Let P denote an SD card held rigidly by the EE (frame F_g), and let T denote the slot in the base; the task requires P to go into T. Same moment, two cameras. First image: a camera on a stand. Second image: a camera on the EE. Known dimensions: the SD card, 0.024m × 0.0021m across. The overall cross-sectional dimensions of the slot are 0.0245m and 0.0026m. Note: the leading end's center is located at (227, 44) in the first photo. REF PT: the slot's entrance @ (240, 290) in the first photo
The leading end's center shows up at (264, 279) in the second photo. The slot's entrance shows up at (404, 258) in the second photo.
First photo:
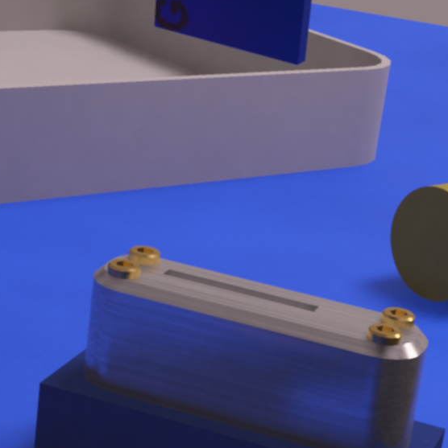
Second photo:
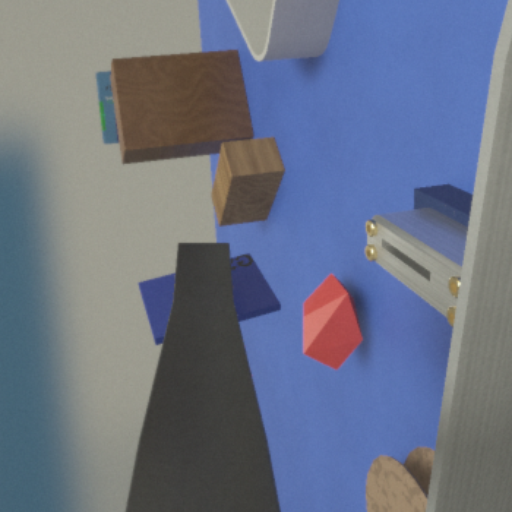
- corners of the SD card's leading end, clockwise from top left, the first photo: (154, 27), (162, 23), (304, 62), (297, 65)
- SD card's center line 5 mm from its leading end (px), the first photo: (230, 10)
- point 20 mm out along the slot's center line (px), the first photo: (257, 163)
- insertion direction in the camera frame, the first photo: [-0.12, 0.93, 0.35]
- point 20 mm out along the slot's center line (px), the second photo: (334, 269)
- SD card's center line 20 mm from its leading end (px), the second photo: (191, 299)
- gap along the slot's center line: 37.1 mm
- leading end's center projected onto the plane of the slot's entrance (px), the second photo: (393, 259)
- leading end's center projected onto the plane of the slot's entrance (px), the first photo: (198, 286)
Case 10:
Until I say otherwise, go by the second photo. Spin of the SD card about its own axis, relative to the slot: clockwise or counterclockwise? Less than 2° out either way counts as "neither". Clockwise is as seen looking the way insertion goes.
clockwise
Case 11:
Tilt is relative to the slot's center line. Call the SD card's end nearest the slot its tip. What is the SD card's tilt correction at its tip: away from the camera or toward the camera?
The tip needs 3° away from the camera.
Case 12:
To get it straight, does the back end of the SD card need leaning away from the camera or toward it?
Toward the camera
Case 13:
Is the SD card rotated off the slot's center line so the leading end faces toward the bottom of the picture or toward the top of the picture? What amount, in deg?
6° up
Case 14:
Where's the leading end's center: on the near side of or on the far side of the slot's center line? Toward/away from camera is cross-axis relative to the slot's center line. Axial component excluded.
far side
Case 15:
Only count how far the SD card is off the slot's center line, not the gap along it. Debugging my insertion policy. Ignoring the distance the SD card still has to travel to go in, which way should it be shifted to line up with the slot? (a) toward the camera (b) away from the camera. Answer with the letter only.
a
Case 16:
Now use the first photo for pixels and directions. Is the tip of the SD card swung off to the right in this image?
Yes.
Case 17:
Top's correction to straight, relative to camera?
7° away from the camera.
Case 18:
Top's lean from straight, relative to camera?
7° toward the camera.
